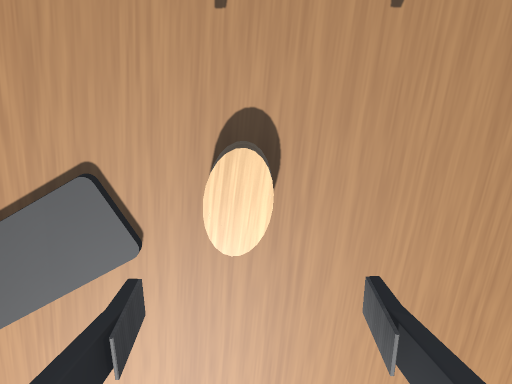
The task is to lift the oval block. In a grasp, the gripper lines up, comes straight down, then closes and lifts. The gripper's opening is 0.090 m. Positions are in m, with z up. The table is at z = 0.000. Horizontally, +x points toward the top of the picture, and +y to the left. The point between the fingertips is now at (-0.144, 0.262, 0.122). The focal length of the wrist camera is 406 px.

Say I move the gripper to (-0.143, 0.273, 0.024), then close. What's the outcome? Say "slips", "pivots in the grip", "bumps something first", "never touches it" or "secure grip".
never touches it
